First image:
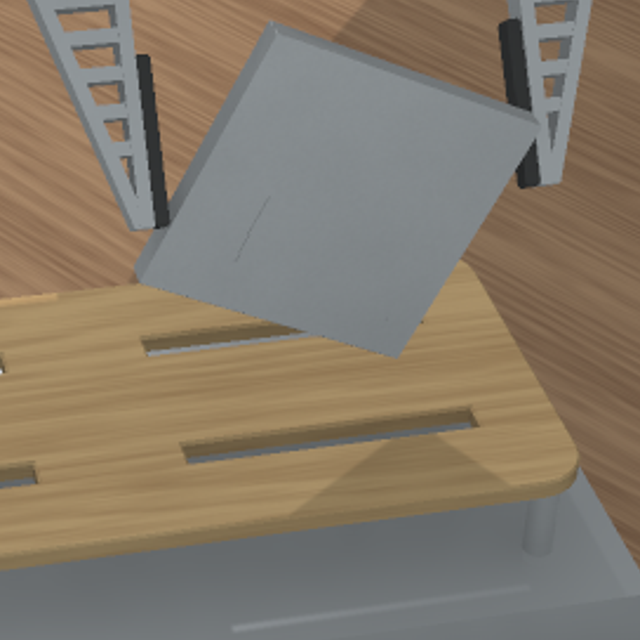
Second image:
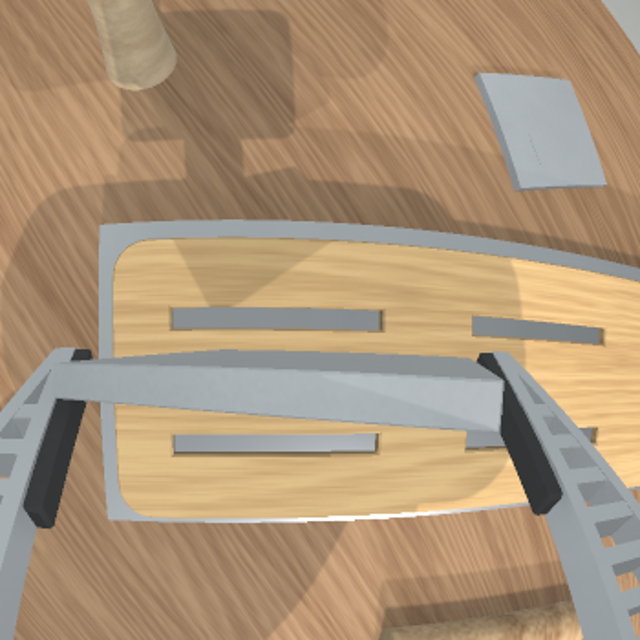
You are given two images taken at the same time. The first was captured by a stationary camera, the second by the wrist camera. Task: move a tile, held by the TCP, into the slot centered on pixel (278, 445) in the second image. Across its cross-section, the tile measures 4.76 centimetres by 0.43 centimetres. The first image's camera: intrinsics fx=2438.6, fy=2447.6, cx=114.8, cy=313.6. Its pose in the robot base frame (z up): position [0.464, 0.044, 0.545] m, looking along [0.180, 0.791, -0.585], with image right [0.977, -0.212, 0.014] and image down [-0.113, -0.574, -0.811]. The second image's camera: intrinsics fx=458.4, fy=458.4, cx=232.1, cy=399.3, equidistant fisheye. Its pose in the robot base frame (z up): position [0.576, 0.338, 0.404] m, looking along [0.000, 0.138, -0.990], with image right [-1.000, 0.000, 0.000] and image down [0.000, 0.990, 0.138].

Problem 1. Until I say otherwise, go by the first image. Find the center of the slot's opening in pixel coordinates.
(284, 329)

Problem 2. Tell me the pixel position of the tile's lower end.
(267, 314)

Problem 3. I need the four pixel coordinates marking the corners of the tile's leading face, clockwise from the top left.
(132, 268), (388, 343), (397, 359), (138, 283)

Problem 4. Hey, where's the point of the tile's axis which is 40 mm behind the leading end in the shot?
(390, 105)

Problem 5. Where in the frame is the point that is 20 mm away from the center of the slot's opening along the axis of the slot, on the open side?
(290, 230)

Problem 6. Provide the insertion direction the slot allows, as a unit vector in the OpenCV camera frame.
[-0.01, 0.81, 0.58]

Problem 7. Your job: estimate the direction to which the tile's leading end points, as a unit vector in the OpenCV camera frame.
[-0.43, 0.78, 0.45]

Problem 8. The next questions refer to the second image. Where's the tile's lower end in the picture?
(338, 363)

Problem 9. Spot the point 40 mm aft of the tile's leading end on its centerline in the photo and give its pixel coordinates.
(255, 384)

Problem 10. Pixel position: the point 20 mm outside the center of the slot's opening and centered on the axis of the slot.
(288, 470)

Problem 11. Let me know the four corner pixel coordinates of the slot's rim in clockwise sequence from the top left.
(172, 434), (379, 433), (378, 453), (173, 455)

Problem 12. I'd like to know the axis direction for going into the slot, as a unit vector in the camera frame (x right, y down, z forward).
[0.00, -0.14, 0.99]

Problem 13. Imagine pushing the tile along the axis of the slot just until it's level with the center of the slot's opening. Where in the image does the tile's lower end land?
(320, 358)

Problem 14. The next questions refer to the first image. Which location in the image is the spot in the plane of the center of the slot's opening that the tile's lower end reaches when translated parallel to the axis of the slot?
(261, 406)

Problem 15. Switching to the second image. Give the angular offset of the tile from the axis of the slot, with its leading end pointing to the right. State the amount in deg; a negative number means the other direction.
26

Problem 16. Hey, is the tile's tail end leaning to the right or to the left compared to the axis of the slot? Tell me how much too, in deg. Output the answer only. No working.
Left, 26°

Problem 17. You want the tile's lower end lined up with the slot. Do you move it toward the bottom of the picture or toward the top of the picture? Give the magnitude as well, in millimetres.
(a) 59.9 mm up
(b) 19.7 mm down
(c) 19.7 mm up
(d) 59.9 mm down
b

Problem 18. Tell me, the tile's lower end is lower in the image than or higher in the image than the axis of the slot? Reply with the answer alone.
Higher

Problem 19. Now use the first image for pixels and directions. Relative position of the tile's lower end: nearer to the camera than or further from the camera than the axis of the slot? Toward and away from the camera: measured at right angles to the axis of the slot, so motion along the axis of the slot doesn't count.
Nearer

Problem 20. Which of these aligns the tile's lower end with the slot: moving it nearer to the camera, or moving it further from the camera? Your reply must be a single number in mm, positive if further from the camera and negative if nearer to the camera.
21.6

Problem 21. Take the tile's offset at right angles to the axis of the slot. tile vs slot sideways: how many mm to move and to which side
2.9 mm, right

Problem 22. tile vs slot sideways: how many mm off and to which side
2.9 mm, left
